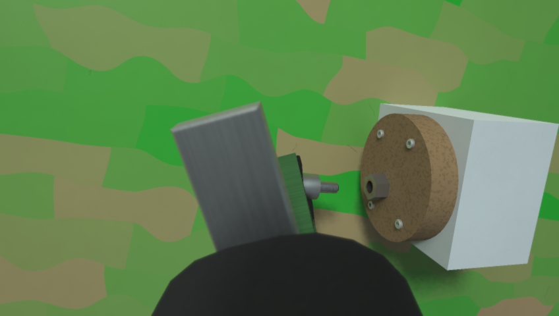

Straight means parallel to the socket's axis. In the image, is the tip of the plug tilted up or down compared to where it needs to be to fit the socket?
down

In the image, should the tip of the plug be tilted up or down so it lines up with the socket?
up
